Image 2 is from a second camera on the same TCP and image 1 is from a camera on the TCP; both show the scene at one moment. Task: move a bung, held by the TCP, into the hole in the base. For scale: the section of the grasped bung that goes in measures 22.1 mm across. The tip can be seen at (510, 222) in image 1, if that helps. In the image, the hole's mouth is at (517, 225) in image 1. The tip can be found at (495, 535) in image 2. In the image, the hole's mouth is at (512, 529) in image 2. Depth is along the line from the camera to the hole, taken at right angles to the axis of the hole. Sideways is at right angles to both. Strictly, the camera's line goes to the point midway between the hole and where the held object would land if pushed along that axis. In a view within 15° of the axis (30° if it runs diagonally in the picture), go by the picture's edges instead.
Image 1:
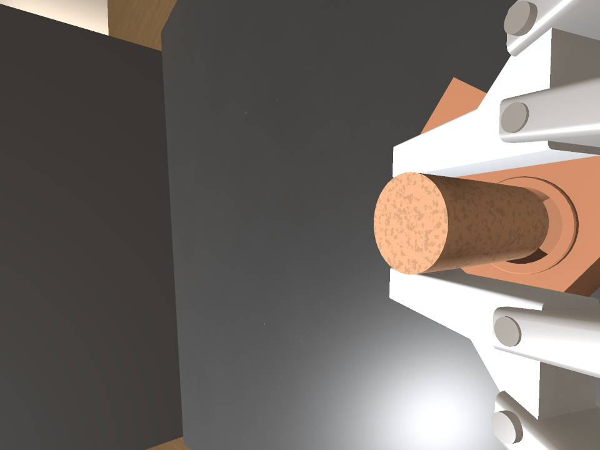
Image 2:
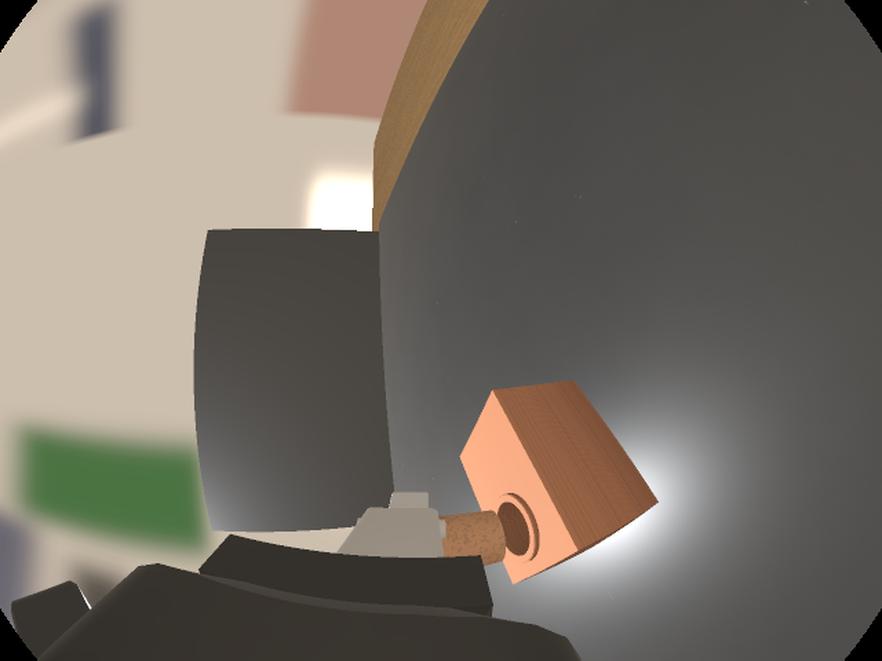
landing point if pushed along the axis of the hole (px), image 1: (522, 223)
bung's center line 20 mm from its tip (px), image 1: (462, 223)
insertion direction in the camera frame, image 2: [0.93, -0.01, 0.37]
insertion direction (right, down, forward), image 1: [0.79, 0.00, 0.62]
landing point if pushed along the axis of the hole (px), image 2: (514, 529)
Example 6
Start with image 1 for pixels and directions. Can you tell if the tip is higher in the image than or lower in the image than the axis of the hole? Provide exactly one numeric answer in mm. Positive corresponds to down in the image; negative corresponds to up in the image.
-0.7
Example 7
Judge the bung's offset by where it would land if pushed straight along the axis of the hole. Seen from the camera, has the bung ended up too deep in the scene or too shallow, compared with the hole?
Too shallow
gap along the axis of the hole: 8.3 mm
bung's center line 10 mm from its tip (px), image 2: (468, 541)
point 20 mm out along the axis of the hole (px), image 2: (464, 543)
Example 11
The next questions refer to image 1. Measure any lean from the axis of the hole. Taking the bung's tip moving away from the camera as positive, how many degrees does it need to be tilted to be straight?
10°
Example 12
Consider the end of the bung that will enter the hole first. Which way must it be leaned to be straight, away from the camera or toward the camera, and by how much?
Away from the camera, 10°
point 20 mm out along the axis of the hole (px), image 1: (484, 224)
